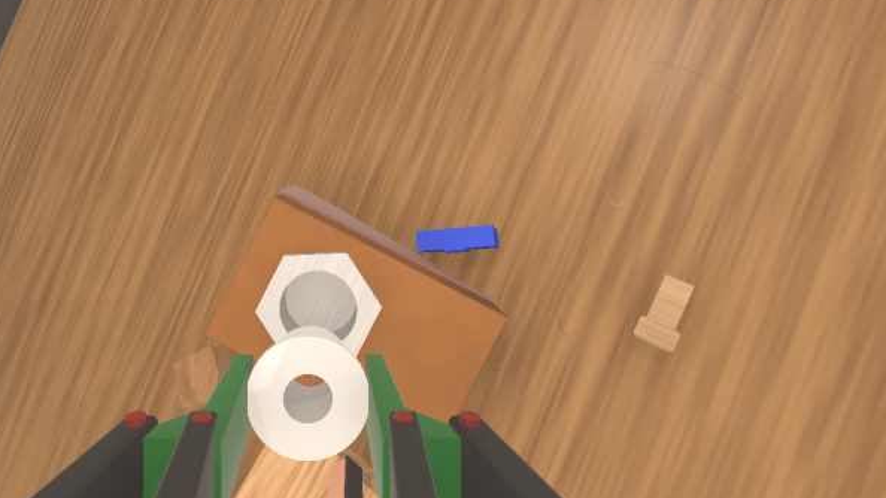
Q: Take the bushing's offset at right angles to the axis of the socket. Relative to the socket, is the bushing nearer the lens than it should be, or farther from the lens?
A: Farther
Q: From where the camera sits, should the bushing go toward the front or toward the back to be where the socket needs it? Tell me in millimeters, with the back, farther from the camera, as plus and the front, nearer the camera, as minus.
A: -10.6 mm
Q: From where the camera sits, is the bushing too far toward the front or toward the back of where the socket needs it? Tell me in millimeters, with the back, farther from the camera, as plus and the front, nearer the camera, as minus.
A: +10.6 mm
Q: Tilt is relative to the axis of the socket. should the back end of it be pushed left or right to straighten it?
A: left
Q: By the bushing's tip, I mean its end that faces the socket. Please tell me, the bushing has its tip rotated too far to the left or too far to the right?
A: Too far to the left.
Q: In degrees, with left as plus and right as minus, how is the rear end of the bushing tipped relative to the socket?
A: -3.6°
